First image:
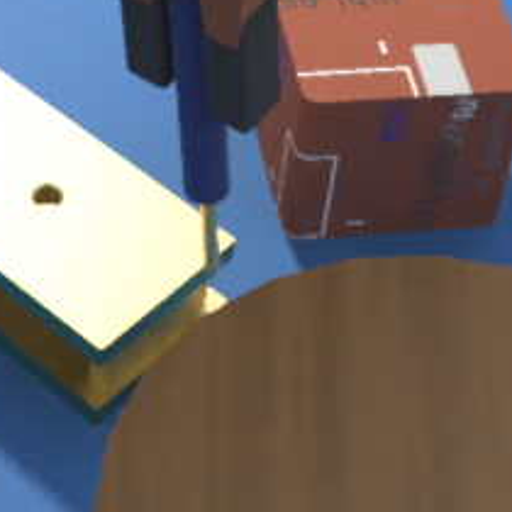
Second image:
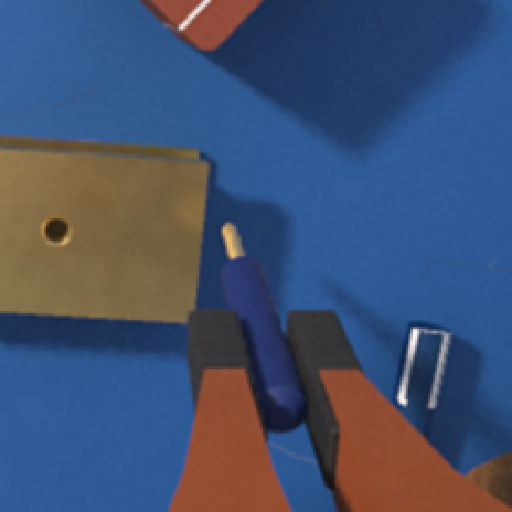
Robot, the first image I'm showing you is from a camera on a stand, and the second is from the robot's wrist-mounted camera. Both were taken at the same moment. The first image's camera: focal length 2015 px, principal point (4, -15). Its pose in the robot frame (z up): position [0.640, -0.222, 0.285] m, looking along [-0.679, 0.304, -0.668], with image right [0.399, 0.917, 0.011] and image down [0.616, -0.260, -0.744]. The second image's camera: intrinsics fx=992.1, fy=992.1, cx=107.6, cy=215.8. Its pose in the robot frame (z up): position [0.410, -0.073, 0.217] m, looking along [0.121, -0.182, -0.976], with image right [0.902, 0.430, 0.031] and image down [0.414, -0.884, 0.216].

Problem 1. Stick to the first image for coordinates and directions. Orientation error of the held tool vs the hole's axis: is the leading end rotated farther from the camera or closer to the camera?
Farther
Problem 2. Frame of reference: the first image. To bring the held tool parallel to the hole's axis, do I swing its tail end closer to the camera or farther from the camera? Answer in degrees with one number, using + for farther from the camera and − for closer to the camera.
5
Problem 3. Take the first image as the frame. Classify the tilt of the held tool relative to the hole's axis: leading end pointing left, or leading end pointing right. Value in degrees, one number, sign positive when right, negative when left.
7
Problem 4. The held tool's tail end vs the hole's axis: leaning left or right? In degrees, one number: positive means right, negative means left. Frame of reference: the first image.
-7
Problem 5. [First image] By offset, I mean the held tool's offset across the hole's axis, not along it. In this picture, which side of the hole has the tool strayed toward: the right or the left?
It has strayed toward the right.
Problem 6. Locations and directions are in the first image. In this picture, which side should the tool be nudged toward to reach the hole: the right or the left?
It should be nudged toward the left.
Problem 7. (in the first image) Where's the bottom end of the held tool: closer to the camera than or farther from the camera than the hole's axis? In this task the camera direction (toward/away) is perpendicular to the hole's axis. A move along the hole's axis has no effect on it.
Closer
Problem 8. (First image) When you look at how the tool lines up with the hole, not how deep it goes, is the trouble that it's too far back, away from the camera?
No
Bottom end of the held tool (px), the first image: (213, 279)
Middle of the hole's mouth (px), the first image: (47, 195)
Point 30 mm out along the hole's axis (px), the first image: (52, 73)
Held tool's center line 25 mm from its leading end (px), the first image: (207, 188)
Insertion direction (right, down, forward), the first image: [-0.01, 0.74, 0.67]
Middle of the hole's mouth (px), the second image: (56, 231)
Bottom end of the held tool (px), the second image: (227, 223)
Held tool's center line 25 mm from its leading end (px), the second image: (242, 274)
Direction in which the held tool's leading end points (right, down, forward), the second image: [0.01, -0.35, 0.94]
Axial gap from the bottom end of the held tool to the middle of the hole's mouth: 2.8 mm
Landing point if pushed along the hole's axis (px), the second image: (225, 220)
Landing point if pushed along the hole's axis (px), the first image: (211, 290)
